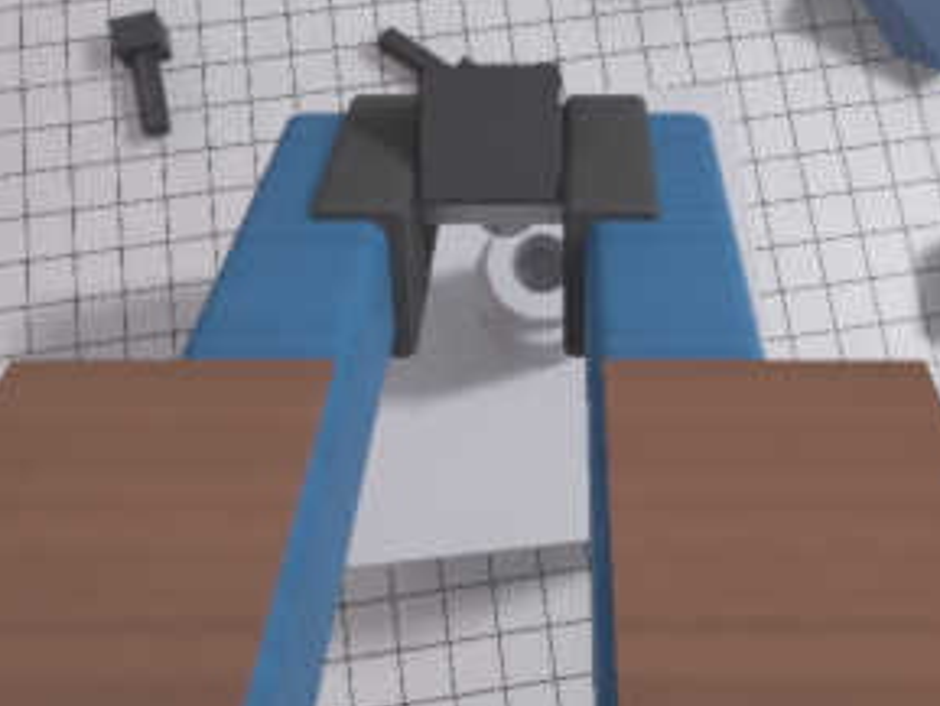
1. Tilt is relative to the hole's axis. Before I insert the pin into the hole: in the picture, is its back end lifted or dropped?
Dropped
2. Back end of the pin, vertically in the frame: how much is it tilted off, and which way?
4°, down
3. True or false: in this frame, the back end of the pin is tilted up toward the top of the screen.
False
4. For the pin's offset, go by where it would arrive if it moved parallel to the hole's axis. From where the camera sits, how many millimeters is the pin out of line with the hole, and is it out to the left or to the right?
5 mm, to the left
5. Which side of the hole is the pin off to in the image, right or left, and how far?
Left, 5 mm
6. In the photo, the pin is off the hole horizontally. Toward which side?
The left side
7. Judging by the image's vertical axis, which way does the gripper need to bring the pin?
Up
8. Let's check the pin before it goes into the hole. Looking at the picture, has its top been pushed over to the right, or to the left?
Left
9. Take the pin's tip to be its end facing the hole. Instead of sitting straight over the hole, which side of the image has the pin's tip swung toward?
Right
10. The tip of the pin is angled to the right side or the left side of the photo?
It is angled to the right side.
